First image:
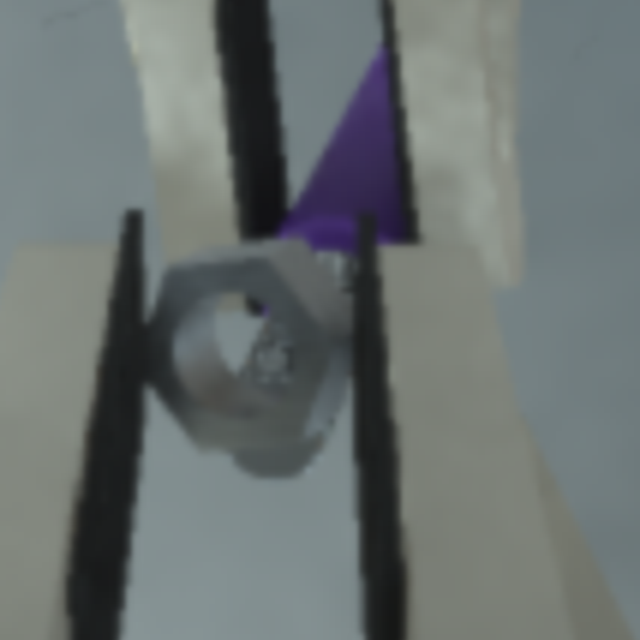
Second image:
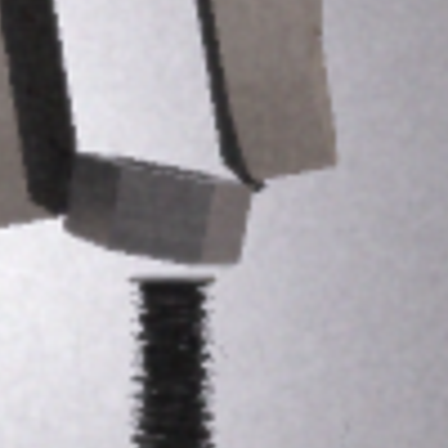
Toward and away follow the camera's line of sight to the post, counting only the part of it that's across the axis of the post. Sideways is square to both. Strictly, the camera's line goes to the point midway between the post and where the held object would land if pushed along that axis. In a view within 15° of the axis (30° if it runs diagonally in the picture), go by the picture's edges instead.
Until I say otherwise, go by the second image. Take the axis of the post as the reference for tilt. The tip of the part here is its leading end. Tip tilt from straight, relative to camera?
8° away from the camera.

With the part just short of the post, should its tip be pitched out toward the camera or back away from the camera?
Out toward the camera

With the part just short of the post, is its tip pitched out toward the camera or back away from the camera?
Back away from the camera

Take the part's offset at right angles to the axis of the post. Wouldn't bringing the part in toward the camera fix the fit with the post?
No

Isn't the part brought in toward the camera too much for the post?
Yes

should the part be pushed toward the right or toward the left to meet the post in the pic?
toward the right

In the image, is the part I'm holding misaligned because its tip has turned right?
No
